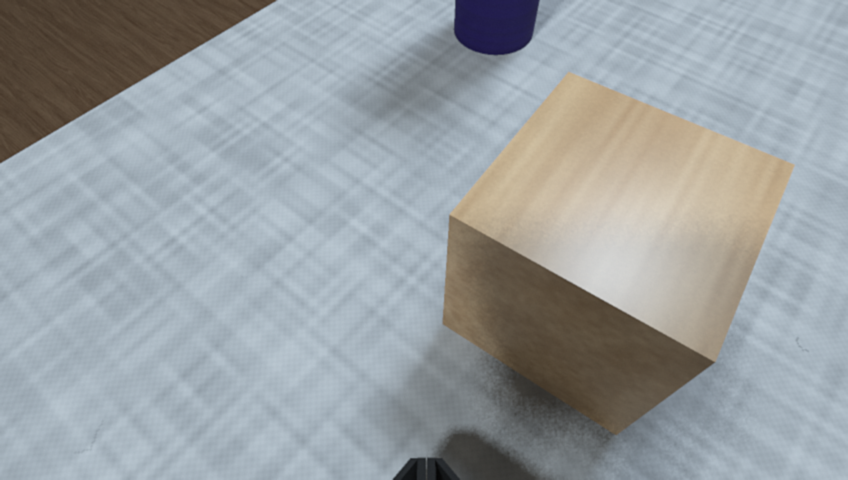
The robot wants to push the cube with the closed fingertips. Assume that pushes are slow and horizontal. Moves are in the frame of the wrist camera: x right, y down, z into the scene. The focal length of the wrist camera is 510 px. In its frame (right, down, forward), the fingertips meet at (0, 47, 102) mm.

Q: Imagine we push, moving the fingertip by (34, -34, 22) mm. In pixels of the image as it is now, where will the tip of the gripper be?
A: (564, 294)

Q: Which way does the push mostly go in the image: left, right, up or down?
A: up

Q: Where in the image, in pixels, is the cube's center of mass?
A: (592, 256)

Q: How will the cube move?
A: It slides along with almost no turn.
